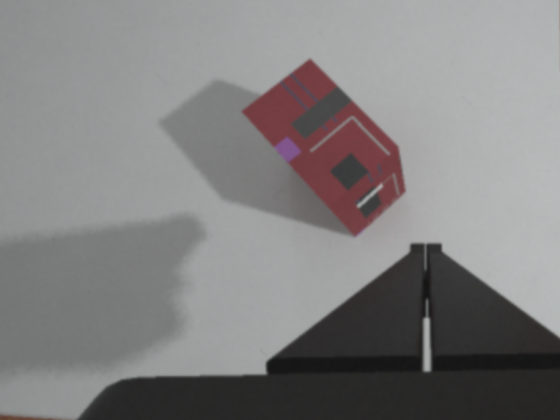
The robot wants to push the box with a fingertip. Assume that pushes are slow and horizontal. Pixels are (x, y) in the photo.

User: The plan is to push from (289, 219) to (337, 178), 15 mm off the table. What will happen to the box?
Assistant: It slides along with almost no turn.
